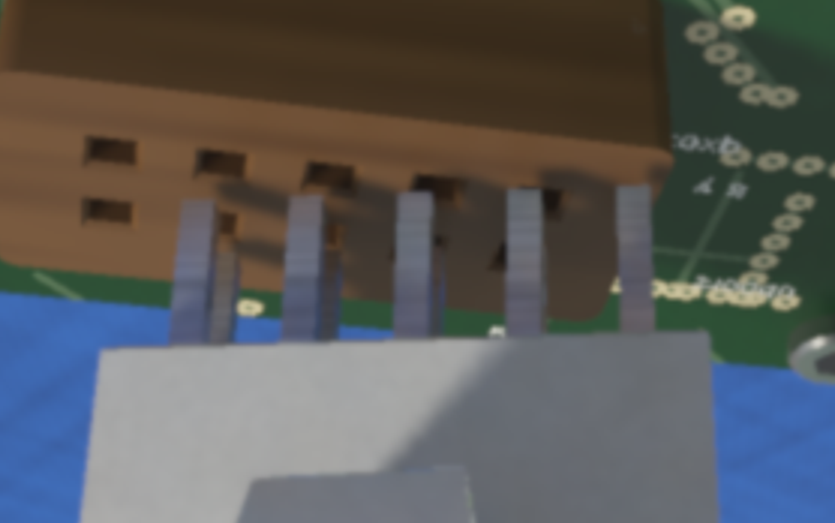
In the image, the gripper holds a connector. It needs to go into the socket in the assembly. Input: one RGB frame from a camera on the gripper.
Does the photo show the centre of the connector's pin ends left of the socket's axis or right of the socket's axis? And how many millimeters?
right, 4.7 mm
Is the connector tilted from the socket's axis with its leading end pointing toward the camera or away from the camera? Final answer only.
toward
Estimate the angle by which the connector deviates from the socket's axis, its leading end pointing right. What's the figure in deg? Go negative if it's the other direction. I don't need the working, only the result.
0
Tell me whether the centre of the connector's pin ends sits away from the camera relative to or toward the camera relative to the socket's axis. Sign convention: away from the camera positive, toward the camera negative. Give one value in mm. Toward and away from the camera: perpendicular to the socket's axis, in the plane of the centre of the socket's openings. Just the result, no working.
-0.9
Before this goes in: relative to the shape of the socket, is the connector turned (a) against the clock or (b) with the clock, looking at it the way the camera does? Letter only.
a
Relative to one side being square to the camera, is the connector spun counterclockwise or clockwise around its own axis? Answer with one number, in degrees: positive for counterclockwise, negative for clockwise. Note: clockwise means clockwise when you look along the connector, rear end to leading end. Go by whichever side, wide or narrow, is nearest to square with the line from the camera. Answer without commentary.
7
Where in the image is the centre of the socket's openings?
[324, 209]
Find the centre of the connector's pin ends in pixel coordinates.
[422, 228]
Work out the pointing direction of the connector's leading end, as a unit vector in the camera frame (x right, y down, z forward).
[-0.01, -0.88, 0.48]
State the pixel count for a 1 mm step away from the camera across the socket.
11.5
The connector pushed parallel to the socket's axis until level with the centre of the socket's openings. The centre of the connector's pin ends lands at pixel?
[422, 203]
